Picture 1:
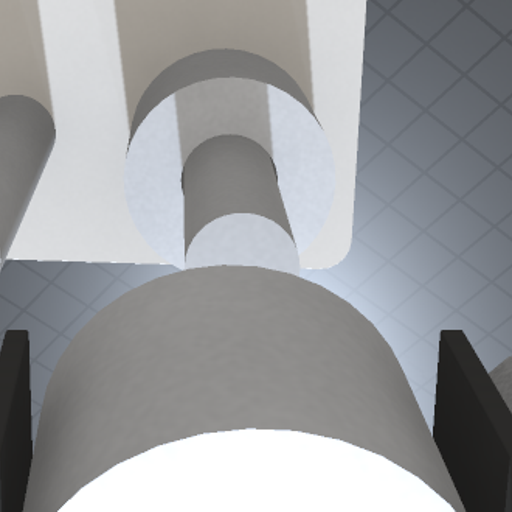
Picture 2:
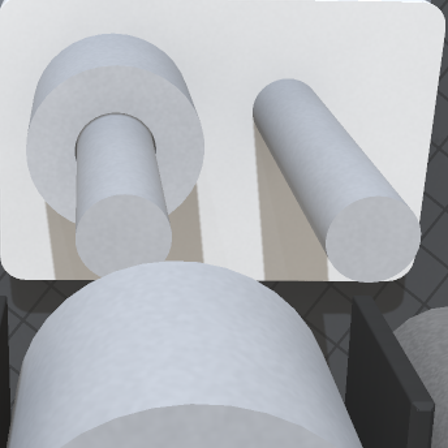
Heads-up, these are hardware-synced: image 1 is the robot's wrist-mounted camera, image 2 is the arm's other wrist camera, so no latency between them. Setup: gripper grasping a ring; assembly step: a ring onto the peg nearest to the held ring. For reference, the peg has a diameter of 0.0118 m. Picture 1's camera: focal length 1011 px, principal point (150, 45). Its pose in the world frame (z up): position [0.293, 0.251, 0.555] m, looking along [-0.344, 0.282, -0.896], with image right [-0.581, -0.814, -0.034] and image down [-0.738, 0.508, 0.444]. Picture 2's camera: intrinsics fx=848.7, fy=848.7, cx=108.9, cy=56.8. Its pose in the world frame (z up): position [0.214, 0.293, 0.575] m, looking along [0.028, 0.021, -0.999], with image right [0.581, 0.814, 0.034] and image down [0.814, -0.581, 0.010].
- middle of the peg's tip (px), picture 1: (242, 267)
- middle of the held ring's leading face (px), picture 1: (226, 435)
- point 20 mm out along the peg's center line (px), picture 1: (256, 365)
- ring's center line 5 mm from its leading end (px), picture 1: (231, 480)
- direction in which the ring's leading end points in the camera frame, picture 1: [0.00, -0.23, 0.97]
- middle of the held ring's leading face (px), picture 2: (172, 402)
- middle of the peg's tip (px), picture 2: (123, 238)
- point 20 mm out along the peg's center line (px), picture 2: (132, 336)
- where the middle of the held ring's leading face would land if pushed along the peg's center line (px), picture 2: (147, 237)
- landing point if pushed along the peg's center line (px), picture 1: (213, 269)

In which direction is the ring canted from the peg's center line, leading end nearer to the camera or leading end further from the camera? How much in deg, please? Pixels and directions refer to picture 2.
further, 3°

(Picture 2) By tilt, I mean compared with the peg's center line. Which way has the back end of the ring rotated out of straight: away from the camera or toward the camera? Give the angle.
Toward the camera, 3°

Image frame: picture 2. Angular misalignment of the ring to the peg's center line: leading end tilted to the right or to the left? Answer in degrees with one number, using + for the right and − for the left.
1

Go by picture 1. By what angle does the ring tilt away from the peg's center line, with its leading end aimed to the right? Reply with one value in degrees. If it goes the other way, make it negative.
-1
